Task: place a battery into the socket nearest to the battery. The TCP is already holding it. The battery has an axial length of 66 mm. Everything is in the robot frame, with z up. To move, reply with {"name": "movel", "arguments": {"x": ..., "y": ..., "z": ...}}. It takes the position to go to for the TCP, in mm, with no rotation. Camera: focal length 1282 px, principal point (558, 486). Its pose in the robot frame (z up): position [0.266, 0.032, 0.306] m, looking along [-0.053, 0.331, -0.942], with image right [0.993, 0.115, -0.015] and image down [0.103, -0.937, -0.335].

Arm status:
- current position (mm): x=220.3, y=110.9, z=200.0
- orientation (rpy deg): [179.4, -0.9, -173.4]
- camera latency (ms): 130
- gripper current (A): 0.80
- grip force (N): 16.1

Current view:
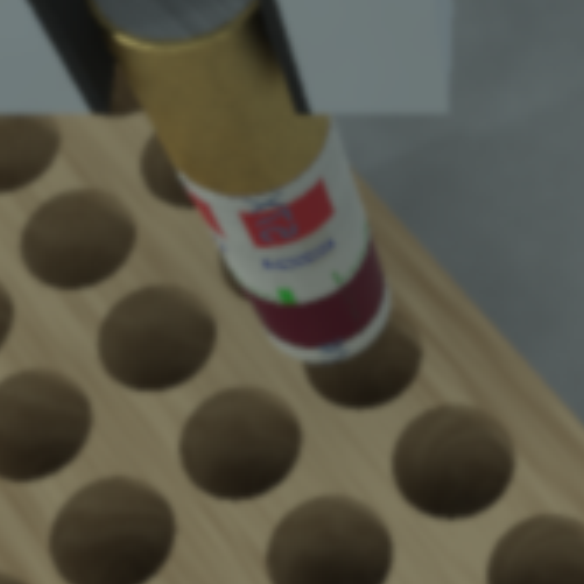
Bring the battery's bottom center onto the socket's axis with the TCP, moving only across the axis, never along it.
{"name": "movel", "arguments": {"x": 221.2, "y": 114.4, "z": 200.0}}
